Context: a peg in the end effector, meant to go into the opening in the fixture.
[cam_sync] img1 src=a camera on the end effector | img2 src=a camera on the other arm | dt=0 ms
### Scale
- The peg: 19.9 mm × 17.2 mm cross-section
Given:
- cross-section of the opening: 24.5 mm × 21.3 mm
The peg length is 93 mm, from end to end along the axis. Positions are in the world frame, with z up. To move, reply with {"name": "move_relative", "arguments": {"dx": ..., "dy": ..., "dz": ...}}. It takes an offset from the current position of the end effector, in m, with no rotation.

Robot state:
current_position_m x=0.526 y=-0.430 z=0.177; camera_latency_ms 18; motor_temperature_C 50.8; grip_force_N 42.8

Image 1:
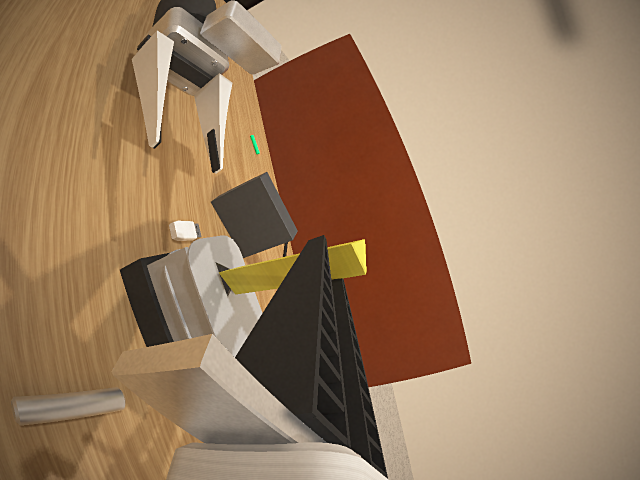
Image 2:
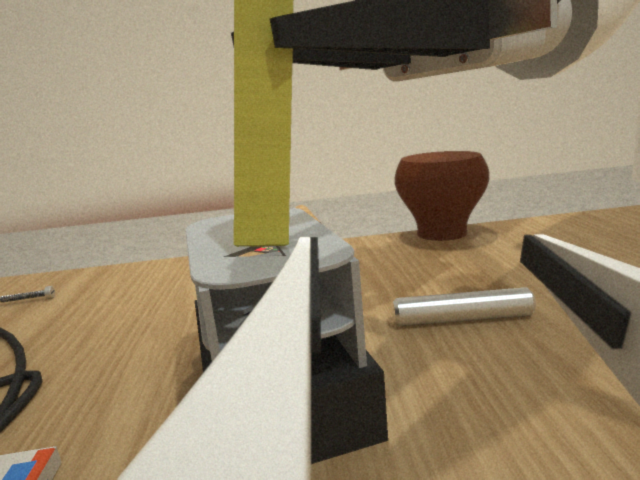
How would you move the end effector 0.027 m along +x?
{"name": "move_relative", "arguments": {"dx": 0.027, "dy": 0.000, "dz": 0.000}}
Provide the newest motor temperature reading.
50.8 C
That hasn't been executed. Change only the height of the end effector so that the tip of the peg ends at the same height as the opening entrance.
{"name": "move_relative", "arguments": {"dx": 0.000, "dy": 0.000, "dz": -0.002}}
